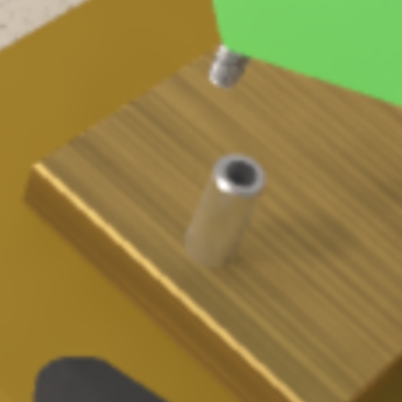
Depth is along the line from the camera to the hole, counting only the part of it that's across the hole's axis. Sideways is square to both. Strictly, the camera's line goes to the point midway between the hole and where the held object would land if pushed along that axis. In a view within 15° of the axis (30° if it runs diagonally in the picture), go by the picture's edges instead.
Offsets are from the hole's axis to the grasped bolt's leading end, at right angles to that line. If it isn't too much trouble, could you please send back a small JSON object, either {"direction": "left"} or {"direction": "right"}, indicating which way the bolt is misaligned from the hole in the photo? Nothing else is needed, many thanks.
{"direction": "left"}
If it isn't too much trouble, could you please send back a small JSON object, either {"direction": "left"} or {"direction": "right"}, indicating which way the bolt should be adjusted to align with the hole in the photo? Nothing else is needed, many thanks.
{"direction": "right"}
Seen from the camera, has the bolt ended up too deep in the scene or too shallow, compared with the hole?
Too deep
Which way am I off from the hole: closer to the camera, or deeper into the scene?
Deeper into the scene.
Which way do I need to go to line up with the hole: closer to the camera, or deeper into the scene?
Closer to the camera.
